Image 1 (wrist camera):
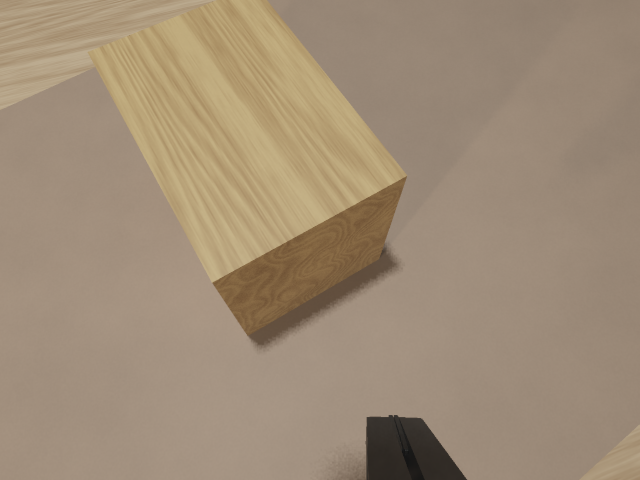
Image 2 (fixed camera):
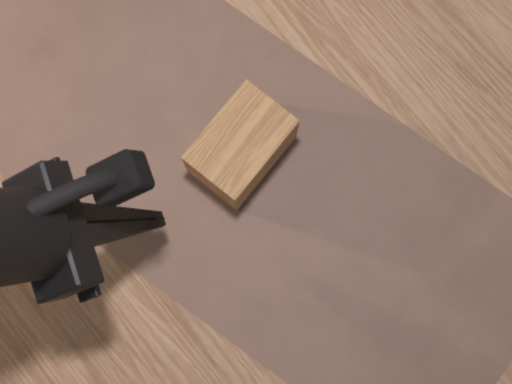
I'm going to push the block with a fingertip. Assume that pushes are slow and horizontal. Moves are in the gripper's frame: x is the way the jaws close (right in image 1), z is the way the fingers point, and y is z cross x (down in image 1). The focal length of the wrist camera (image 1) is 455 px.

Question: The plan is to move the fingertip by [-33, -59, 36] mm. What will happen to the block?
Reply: It slides along with almost no turn.
